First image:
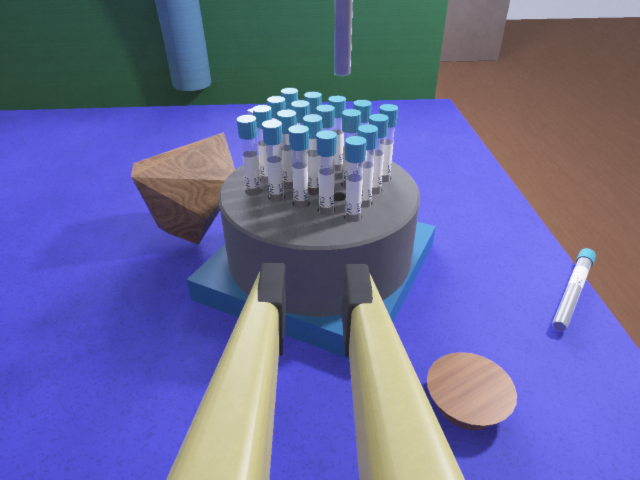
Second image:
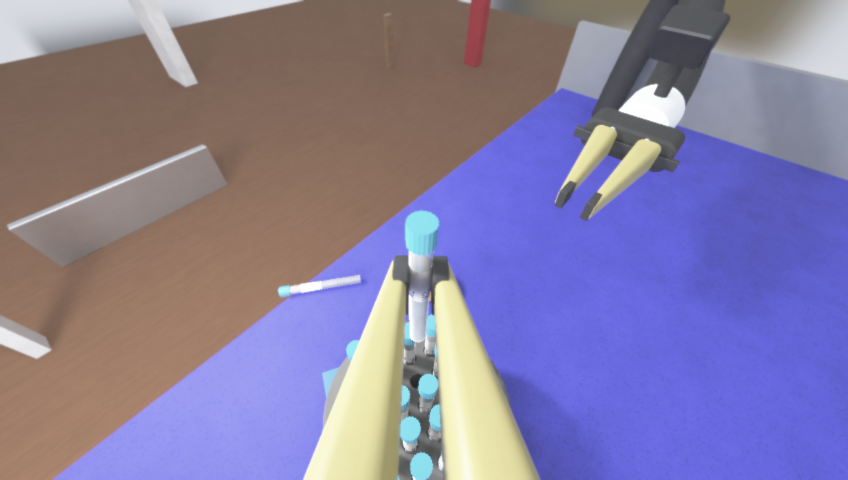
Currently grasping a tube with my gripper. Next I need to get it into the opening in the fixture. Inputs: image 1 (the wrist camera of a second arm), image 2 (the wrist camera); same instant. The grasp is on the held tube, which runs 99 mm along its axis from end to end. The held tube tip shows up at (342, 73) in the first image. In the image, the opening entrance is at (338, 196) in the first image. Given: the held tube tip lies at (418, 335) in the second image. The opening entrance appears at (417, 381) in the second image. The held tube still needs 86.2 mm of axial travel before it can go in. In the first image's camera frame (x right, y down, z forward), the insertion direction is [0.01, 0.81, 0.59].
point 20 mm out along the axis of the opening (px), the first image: (338, 171)
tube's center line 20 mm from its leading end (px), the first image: (342, 39)
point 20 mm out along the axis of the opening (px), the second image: (417, 372)
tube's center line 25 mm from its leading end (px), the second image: (418, 315)
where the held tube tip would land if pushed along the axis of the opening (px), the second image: (416, 379)
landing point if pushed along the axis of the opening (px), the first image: (339, 196)
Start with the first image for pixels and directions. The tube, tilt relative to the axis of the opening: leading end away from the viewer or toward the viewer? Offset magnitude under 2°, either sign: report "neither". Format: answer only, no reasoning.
neither
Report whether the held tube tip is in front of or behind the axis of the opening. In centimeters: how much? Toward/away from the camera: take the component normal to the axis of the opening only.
0.02 cm in front
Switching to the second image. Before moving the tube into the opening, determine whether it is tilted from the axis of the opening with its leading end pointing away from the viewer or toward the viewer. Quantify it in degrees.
0°
